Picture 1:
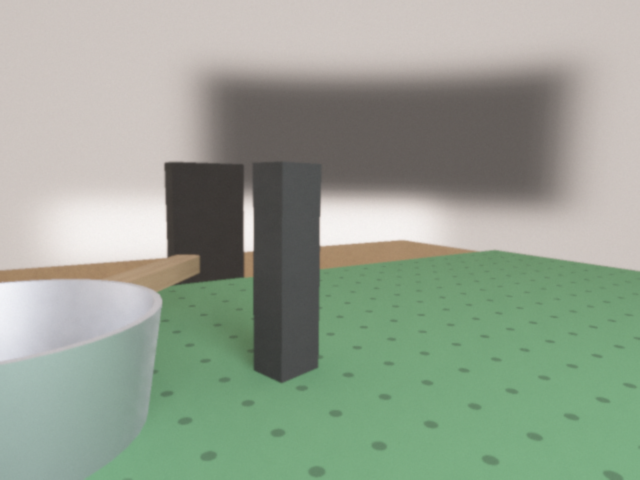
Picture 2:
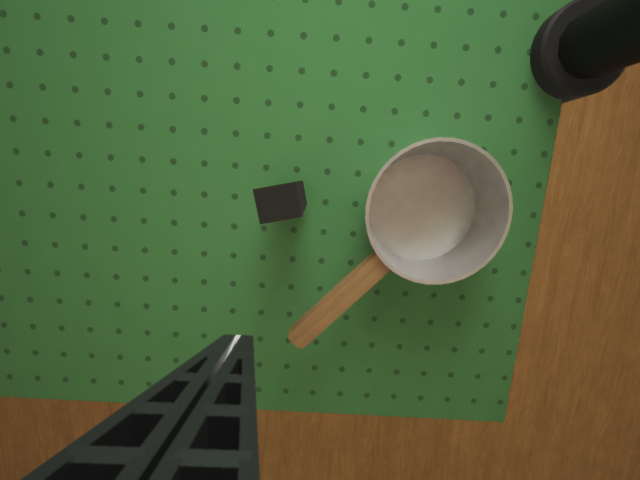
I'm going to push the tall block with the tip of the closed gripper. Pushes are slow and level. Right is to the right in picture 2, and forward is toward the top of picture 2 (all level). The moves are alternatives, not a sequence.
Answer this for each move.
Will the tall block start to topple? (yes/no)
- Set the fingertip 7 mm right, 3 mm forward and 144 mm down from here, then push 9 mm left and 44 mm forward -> yes
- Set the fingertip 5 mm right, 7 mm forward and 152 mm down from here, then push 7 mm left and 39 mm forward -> yes
